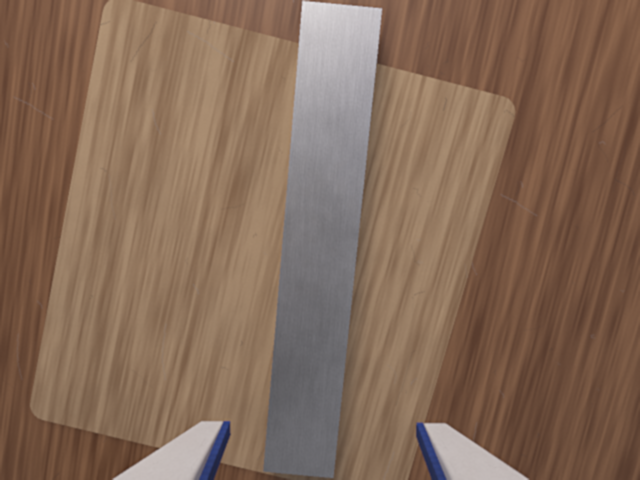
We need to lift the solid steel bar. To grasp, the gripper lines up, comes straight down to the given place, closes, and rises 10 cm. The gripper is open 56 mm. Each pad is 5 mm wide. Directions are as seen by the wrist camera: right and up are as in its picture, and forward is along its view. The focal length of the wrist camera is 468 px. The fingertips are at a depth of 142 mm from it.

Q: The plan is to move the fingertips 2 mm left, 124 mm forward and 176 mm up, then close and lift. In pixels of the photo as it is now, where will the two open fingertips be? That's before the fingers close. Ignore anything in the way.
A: (268, 31) and (366, 31)

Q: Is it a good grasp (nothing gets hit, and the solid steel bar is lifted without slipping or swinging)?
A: No.
